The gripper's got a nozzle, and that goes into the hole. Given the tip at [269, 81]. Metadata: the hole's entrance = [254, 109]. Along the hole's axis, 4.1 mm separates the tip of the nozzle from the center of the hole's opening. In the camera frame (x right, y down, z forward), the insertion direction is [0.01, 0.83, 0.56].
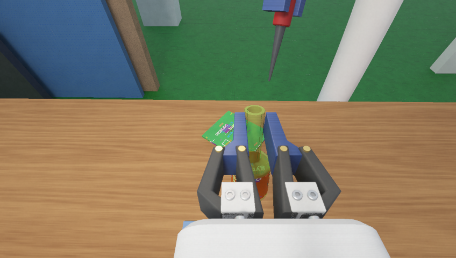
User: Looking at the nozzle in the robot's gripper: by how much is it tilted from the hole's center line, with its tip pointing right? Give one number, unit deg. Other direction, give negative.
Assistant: -6
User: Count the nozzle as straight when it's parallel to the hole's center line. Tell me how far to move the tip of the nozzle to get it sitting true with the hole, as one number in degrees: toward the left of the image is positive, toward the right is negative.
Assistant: -6°
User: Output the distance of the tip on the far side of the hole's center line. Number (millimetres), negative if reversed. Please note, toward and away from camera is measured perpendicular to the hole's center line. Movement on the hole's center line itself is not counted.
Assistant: 57.7
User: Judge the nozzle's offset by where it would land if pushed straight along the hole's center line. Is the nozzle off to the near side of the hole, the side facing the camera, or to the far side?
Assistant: far
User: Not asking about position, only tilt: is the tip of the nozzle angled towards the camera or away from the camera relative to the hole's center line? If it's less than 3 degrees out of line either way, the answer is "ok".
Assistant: towards
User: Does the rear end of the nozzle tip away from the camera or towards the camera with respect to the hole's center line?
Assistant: away
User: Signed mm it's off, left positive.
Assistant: -10.7 mm
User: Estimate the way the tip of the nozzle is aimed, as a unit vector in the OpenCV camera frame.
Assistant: [-0.13, 0.89, 0.43]
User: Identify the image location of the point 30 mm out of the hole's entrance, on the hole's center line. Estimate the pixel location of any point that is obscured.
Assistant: [257, 74]
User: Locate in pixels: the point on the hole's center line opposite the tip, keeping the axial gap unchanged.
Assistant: [255, 105]
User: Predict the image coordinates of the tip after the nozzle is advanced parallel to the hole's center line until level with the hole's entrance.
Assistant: [268, 84]
